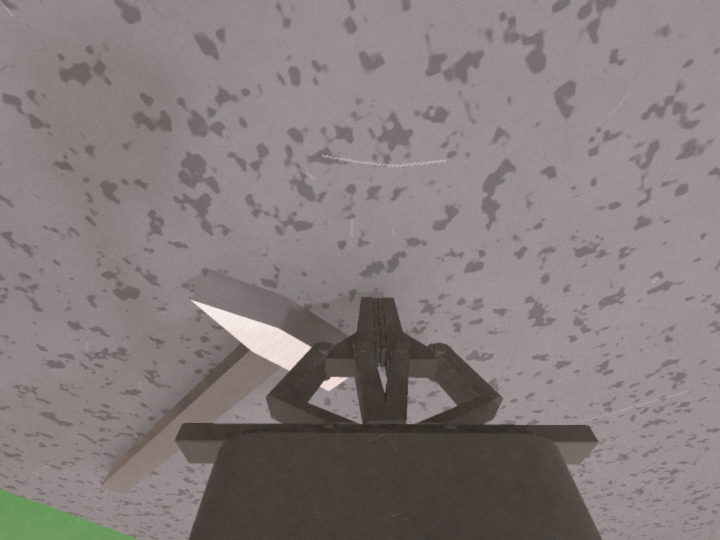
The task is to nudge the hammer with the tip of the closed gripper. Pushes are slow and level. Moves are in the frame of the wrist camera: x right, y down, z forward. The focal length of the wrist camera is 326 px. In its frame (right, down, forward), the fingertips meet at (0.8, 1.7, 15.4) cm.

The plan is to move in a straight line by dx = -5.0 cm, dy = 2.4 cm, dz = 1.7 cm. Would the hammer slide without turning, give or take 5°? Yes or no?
Yes
